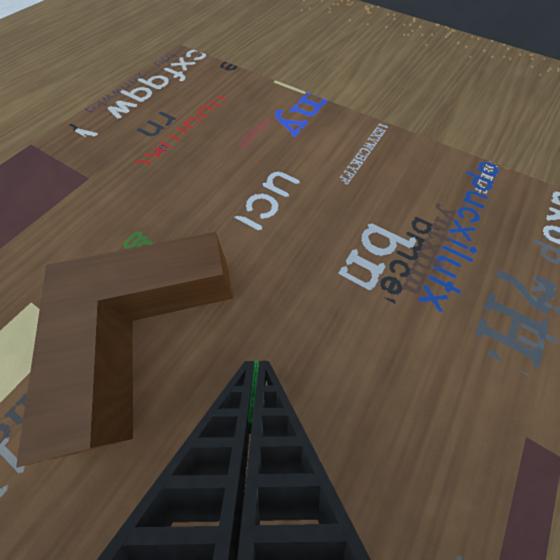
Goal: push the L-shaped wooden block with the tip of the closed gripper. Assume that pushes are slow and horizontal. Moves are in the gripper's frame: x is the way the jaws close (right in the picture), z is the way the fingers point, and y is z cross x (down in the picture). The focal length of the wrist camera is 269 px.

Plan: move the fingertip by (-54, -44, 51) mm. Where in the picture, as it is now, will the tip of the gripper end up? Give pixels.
(160, 238)

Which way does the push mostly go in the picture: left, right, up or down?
up

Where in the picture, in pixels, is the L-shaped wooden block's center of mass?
(125, 319)

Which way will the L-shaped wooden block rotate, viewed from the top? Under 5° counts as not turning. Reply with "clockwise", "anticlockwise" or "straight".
anticlockwise
